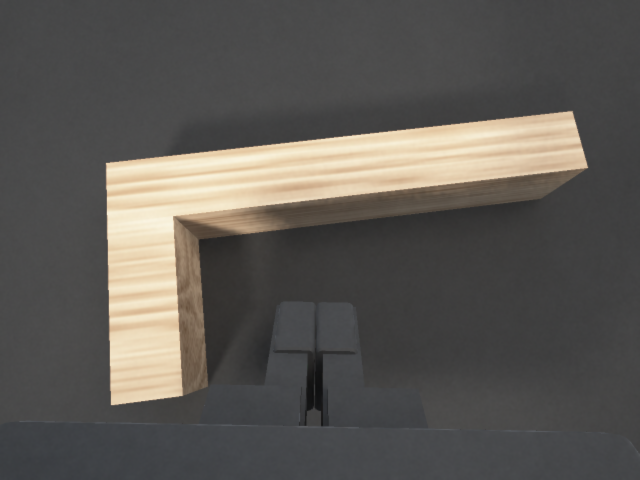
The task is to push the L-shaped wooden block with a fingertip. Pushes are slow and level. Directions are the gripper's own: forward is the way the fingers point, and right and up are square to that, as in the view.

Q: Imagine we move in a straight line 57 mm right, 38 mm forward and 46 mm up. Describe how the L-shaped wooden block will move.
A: It slides, and turns counterclockwise by about 15° (seen from above).

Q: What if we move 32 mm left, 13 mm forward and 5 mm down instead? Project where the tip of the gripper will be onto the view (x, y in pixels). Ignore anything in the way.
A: [215, 315]

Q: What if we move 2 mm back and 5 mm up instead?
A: [315, 322]
